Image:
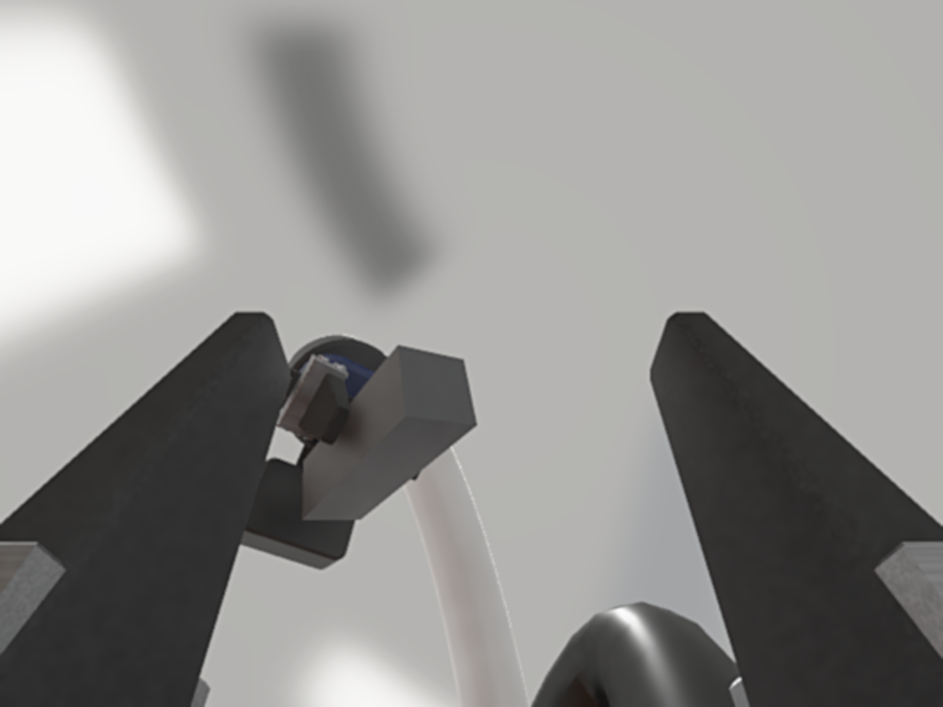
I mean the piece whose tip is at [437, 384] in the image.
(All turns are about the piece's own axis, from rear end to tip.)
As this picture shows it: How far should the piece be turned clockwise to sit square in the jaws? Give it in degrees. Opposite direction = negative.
18

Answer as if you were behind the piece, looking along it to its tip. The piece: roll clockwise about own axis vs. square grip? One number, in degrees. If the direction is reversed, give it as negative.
18

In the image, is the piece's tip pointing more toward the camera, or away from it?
Toward

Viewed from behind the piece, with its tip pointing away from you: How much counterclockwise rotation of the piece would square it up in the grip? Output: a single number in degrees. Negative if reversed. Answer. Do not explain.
18

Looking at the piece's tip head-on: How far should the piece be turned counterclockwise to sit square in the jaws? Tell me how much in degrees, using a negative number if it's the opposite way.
-18
